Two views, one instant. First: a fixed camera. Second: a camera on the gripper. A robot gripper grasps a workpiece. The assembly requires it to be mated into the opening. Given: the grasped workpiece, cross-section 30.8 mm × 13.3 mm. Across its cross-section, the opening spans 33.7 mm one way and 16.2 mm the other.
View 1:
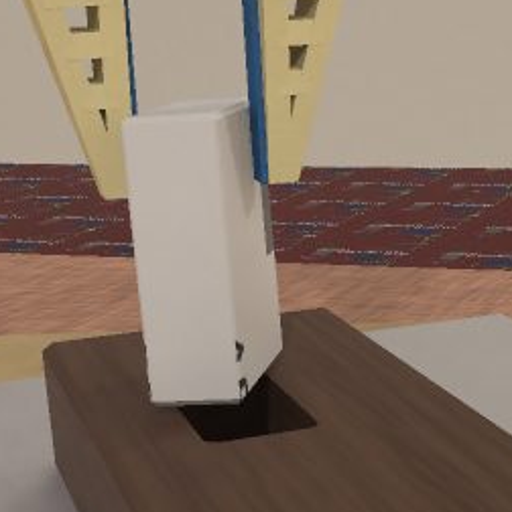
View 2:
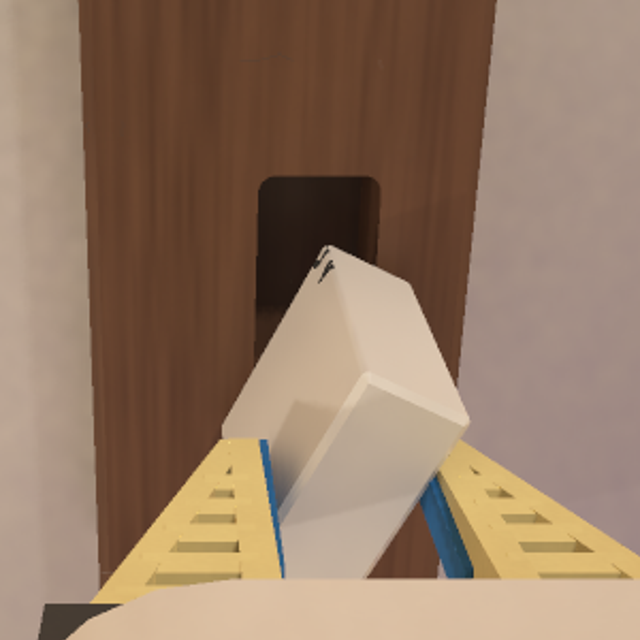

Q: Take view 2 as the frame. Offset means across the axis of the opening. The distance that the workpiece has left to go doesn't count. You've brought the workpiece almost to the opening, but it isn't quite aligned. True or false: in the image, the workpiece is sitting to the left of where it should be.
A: True

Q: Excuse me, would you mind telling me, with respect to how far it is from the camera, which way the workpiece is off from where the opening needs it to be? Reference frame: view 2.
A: Too far from the camera

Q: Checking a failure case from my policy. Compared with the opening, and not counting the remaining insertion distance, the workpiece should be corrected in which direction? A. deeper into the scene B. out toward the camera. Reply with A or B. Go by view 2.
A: B

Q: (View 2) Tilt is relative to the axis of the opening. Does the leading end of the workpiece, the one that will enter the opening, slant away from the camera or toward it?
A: toward

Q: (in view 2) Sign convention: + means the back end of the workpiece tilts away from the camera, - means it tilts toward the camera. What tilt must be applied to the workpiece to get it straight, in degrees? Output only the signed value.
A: -2

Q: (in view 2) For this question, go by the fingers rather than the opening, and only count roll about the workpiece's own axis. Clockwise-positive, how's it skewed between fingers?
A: +26°

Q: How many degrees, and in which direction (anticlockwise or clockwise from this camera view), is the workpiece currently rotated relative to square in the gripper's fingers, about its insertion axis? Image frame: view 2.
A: 26°, clockwise

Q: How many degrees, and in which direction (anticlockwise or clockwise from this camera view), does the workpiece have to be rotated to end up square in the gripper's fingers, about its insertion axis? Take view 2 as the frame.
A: 26°, anticlockwise

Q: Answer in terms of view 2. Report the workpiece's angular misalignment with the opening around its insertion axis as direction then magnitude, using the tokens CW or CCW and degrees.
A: CW 26
